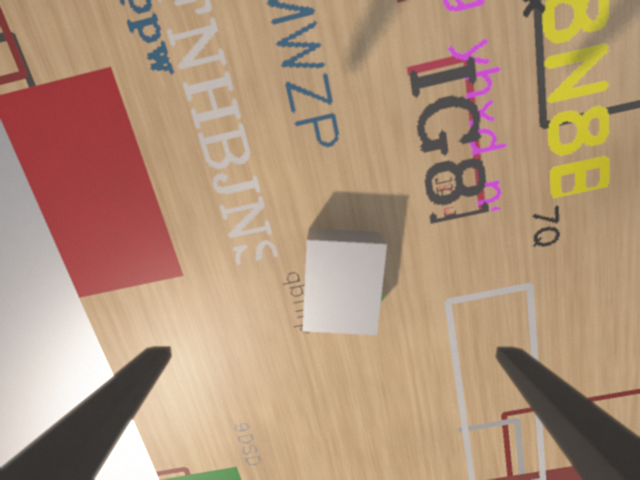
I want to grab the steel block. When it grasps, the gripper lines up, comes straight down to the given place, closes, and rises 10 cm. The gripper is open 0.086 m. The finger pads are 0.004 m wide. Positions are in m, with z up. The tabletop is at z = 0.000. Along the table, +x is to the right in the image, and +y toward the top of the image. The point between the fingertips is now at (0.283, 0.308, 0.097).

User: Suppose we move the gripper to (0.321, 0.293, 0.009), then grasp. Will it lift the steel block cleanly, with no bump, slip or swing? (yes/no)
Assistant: no
